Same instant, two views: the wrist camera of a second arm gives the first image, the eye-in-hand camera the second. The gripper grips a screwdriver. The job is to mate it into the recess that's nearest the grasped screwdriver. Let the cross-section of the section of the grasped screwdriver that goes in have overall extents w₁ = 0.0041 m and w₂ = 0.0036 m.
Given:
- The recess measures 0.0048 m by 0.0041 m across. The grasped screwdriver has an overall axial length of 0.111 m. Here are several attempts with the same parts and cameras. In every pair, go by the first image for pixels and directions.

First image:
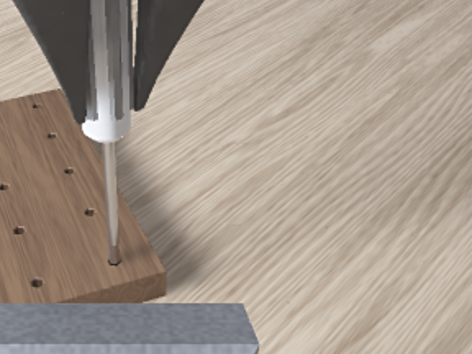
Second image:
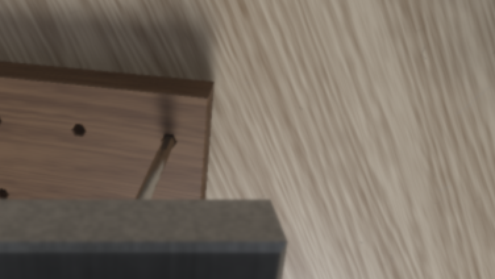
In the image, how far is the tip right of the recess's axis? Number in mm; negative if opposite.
0

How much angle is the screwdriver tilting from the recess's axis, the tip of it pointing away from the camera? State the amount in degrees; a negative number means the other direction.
0.0
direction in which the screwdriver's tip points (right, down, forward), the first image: [0.06, 0.72, 0.69]

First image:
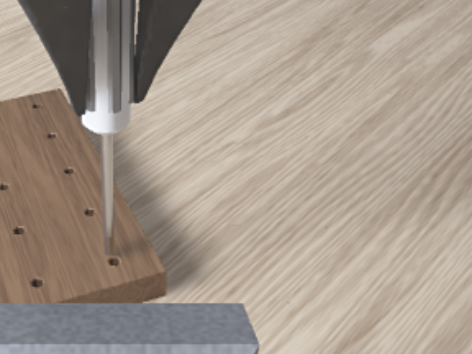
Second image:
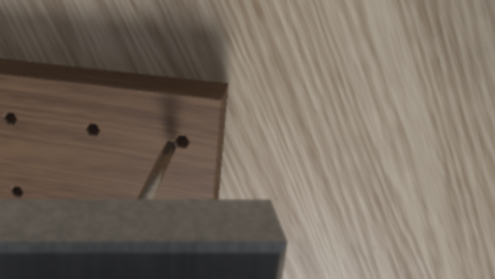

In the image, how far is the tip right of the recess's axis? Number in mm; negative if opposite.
-2

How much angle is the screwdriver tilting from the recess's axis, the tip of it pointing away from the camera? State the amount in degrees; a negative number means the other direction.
1.0
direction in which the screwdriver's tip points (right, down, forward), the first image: [0.02, 0.71, 0.70]

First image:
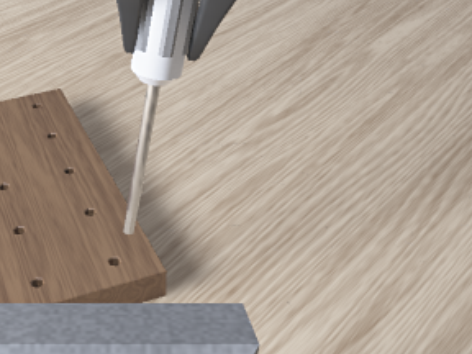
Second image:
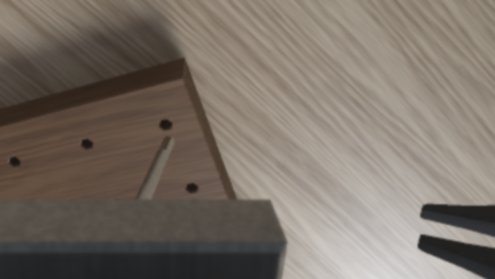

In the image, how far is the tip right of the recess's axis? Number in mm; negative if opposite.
6

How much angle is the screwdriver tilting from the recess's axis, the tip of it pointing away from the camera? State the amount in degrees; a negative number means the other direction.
-6.9
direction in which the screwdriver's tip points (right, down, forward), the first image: [-0.11, 0.80, 0.60]

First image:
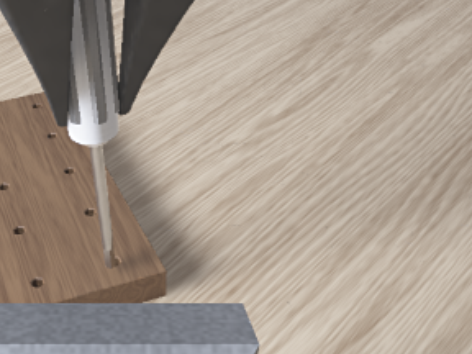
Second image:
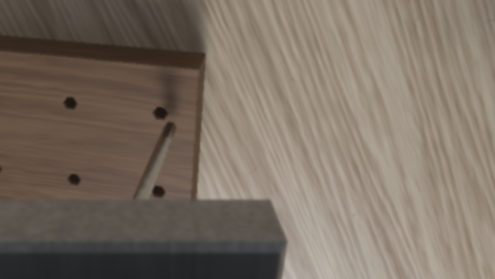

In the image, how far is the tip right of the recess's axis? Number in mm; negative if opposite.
-2

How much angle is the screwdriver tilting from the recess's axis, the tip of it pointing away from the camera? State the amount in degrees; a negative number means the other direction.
0.5
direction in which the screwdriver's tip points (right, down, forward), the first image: [0.10, 0.71, 0.69]
